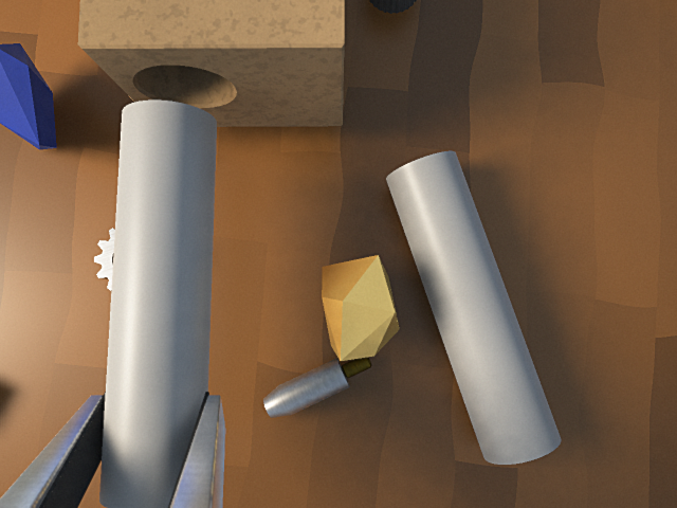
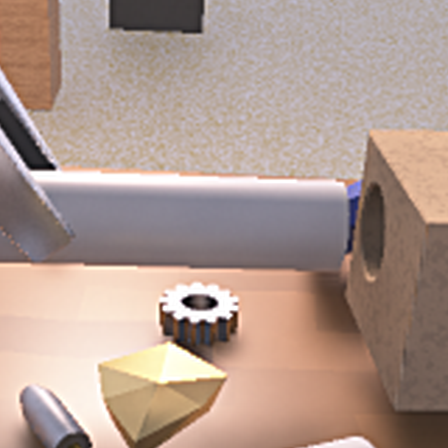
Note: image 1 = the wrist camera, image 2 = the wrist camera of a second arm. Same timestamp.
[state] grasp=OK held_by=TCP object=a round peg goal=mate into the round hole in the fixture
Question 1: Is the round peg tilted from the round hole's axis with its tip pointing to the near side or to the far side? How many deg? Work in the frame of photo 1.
1 degree to the far side
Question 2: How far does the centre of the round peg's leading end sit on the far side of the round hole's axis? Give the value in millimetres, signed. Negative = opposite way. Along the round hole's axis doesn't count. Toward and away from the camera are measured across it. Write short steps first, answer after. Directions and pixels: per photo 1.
Photo 1: tip at (170, 119), round hole at (186, 88)
Photo 2: tip at (338, 227), round hole at (372, 231)
Let g be the gap along the axis, d the offset away from photo 1's camera, and s the offset to the right in photo 1
s ≈ -4.1 mm
In photo 1 it looks 9.4 mm out along the axis: 0.92 g + 0.4 d + 0.01 s = 9.4
In photo 2 it looks -1.4 mm across the axis (down is positive): 0.73 d + 0.68 s = -1.4
Solving: g = 9.4 mm, d = 1.9 mm
Answer: 1.9
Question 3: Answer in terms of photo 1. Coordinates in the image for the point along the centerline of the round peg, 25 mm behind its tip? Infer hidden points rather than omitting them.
(167, 200)
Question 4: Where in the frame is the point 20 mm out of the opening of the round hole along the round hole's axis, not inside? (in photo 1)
(184, 153)
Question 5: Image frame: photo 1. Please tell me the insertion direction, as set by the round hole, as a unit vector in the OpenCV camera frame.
[-0.01, -0.99, 0.10]
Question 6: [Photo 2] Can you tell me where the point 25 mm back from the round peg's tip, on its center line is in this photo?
(257, 224)
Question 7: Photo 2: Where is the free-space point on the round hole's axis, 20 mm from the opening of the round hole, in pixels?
(306, 231)
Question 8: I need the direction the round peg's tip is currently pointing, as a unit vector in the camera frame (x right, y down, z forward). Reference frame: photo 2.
[0.99, 0.01, 0.10]
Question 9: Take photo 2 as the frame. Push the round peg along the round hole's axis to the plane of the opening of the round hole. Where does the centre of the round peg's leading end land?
(368, 227)
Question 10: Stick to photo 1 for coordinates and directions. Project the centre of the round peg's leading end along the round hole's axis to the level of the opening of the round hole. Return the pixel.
(171, 89)
